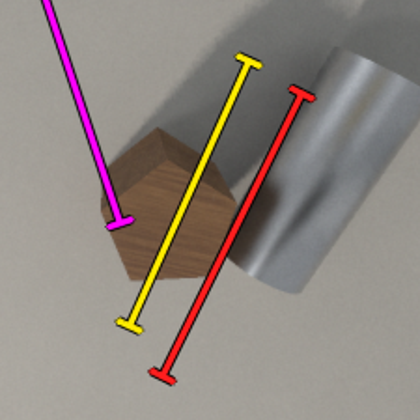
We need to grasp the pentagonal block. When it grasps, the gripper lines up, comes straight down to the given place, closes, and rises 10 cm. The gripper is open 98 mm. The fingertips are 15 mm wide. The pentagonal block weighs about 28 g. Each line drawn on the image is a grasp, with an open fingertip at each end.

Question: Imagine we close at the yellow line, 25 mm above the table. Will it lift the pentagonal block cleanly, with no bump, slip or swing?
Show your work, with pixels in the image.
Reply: Open fingertips: [129, 325] and [248, 60]
Way in: clear.
The fingers overlap it by 18 mm from their tips.
Width at the pads: 37 mm
Once gripped, the pads press on it about 20° from head-on.
Weight: about 28 g
Center of mass: [163, 203], 5 mm horizontally from the middle of where it's gripped
The pads can hold that.
Answer: Yes
